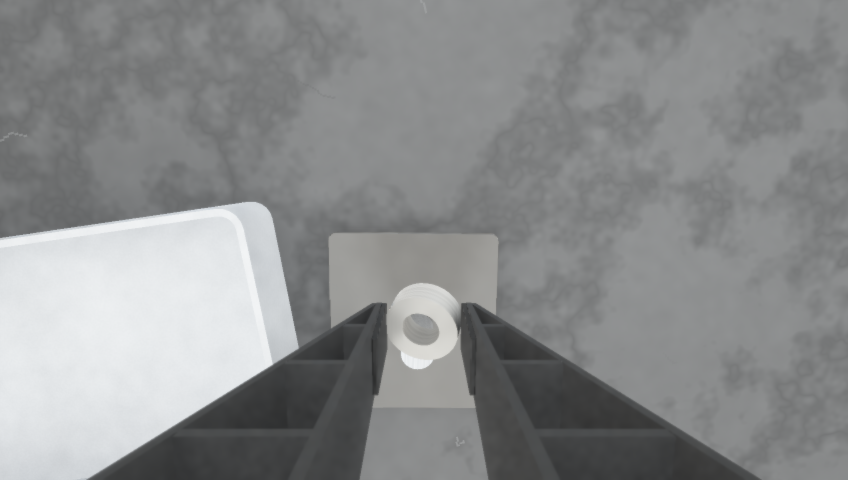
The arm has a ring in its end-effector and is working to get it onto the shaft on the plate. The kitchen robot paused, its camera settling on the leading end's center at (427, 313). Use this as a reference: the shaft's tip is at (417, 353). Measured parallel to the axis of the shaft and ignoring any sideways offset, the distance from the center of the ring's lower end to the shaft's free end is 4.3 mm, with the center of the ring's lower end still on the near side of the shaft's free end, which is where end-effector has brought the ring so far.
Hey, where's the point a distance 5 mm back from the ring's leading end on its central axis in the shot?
(423, 322)

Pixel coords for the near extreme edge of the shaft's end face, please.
(417, 337)

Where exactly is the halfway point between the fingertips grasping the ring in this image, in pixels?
(424, 326)

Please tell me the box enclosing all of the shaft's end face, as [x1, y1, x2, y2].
[401, 337, 434, 369]

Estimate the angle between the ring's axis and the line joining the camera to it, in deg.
37.0 deg

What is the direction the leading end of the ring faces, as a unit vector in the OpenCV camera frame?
[0.24, -0.41, 0.88]

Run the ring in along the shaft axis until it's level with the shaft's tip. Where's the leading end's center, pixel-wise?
(427, 309)

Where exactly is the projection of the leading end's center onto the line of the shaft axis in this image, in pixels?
(417, 358)

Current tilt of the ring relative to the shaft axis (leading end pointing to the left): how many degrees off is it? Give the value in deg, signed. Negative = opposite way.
-13.9

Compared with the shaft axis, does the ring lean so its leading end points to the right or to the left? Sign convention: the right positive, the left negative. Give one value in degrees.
13.9

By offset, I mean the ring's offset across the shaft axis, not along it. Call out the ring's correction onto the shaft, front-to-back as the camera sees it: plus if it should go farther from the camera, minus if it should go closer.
+16 mm

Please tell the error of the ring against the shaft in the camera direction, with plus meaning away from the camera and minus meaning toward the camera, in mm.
-16 mm

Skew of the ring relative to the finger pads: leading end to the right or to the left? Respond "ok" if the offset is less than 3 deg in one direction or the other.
Right

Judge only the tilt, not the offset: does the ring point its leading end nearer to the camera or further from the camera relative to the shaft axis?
Nearer

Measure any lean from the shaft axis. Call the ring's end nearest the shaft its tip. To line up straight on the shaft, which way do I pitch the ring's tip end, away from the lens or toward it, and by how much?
Away from the lens, 15.7°

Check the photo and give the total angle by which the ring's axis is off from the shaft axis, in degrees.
20.9 deg
